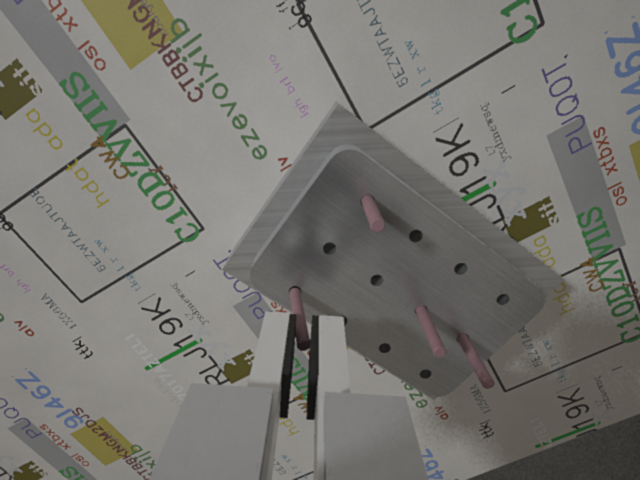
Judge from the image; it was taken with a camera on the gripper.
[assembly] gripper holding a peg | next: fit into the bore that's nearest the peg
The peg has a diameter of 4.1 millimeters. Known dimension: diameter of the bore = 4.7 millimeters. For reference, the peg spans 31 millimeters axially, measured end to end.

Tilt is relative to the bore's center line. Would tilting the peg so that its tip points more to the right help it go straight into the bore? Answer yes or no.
yes
